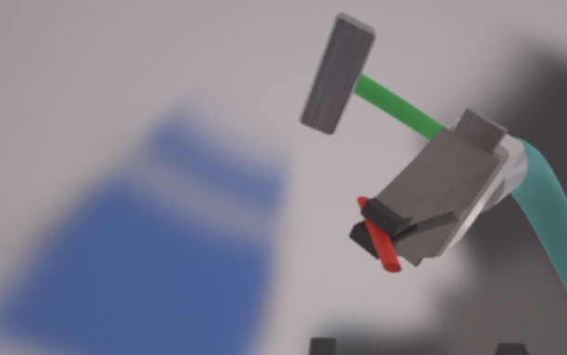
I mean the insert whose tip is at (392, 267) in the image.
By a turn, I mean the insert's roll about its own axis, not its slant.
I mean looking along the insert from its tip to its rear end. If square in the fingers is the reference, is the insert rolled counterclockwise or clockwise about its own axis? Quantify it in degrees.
Clockwise, 10.1°
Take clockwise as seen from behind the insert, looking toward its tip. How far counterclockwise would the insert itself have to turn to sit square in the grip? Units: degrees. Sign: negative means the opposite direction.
-10.1
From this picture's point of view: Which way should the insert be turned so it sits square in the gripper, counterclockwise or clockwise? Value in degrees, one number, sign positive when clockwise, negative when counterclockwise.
-10.1
